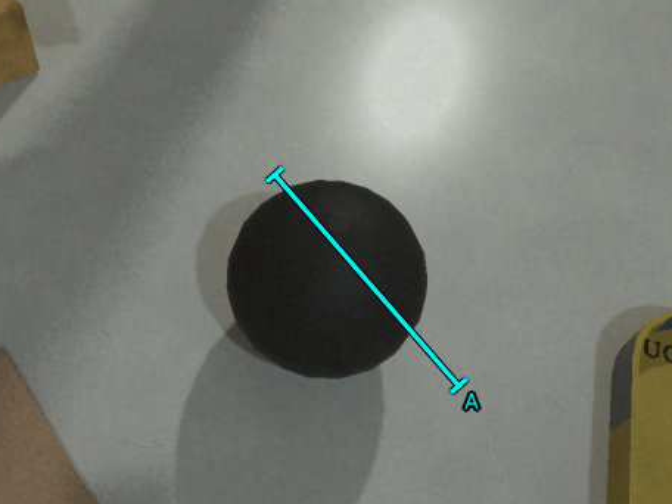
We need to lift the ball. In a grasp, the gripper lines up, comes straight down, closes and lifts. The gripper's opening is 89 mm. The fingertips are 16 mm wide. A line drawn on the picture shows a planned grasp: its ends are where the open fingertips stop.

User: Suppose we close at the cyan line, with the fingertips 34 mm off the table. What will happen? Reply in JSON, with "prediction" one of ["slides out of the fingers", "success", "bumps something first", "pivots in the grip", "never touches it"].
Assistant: {"prediction": "success"}
